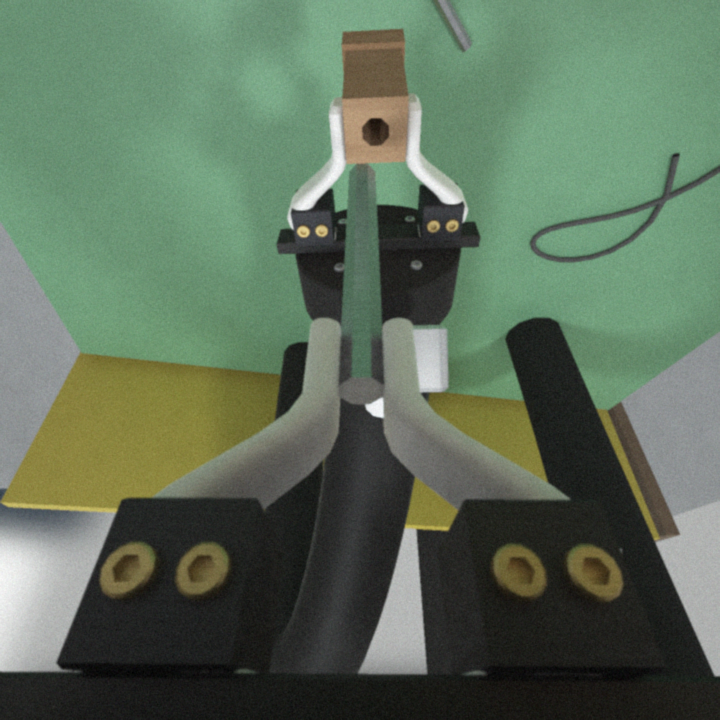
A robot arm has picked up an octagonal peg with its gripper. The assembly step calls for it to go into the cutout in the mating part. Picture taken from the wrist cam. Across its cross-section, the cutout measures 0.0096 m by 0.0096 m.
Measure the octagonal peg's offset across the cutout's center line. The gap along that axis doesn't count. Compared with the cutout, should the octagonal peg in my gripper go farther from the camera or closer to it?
It should go closer to the camera.
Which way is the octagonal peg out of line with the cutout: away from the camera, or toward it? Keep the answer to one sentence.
It is out of line away from the camera.
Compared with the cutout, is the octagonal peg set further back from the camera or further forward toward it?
Further back
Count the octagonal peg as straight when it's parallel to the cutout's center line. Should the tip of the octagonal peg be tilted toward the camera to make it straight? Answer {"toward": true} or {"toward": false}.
{"toward": true}
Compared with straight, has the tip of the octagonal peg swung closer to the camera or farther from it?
farther
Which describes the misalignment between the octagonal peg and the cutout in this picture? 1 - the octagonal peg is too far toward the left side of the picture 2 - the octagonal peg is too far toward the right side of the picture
1
